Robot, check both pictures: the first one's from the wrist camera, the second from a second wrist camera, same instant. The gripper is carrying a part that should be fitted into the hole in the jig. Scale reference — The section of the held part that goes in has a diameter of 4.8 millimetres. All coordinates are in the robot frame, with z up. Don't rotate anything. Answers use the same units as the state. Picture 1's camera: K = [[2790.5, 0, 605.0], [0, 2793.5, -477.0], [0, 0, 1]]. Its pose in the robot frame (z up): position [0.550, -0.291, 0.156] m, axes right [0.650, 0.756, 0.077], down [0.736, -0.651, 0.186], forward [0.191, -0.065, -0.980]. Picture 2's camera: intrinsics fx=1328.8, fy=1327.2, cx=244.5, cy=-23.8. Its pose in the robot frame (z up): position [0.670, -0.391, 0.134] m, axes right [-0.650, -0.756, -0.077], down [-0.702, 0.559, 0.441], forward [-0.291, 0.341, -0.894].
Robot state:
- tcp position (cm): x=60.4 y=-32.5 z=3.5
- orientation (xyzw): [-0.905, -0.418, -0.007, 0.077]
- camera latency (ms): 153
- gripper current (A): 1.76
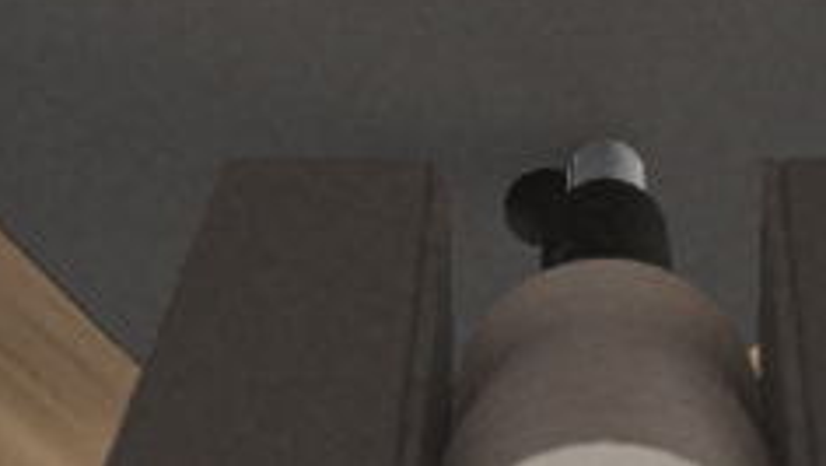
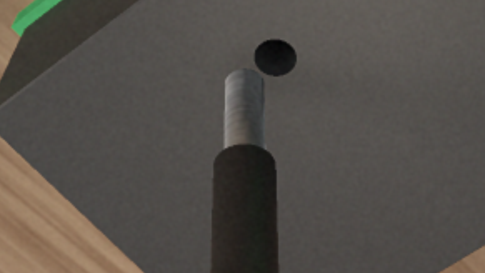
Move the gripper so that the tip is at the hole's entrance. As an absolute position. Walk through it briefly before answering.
Now at x=60.4 y=-32.5 z=3.5
Move by x=0.0 y=-0.5 z=-0.2
x: 60.4 + 0.0 = 60.4
y: -32.5 - 0.5 = -33.0
z: 3.5 - 0.2 = 3.3
So: x=60.4 y=-33.0 z=3.3
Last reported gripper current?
1.76 A
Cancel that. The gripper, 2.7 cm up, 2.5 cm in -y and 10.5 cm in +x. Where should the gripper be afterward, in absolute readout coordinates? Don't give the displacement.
x=70.9 y=-35.0 z=6.2
